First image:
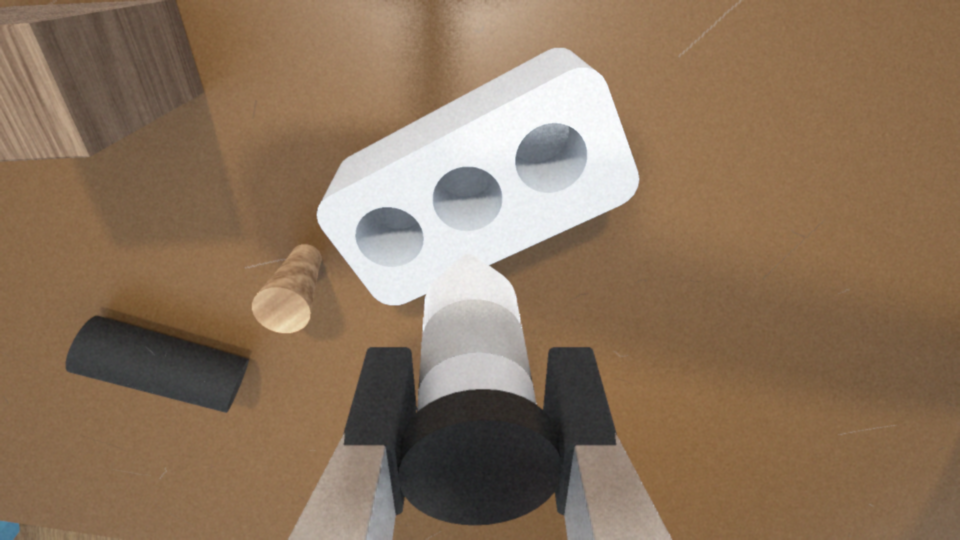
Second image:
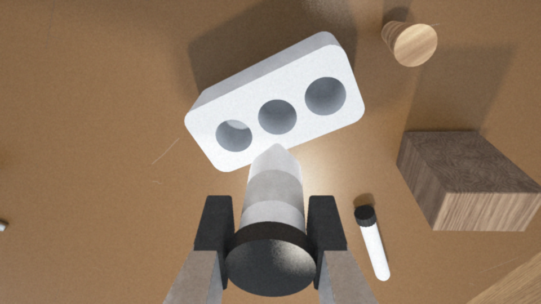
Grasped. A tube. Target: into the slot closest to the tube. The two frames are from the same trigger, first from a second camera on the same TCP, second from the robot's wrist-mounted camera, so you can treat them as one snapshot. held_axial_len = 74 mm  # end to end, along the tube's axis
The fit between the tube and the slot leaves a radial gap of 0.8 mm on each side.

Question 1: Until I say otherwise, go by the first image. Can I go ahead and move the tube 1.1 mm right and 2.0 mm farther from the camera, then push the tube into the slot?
No. That move goes the wrong way. Shift the tube 1.1 mm right and 2.0 mm closer to the camera. Then slide it straight in.

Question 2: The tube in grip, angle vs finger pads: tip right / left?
Left

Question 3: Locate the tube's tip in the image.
[468, 262]

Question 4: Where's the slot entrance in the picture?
[467, 199]

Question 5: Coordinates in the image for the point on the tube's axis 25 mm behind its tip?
[471, 312]

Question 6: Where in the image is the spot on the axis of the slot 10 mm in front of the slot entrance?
[468, 211]

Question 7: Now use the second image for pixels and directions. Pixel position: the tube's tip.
[277, 147]

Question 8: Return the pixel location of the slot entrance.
[277, 117]

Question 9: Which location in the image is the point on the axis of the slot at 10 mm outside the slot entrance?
[276, 124]

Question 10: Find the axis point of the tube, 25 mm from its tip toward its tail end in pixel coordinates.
[275, 176]

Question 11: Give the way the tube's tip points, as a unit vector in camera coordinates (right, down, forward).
[0.05, -0.54, 0.84]

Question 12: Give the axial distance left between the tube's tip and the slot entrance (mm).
41.1

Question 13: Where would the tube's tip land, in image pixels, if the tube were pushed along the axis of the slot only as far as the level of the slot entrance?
[279, 114]

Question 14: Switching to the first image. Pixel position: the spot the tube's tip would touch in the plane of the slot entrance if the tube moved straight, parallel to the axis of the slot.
[464, 205]
